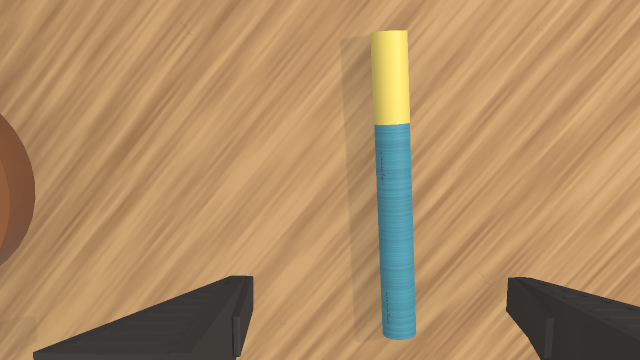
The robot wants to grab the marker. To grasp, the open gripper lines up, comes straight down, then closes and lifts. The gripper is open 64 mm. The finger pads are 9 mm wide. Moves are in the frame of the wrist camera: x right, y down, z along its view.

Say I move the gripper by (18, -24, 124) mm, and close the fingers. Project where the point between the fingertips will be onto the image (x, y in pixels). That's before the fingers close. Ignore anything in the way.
(393, 189)

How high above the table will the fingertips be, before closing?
7 mm

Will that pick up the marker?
Yes
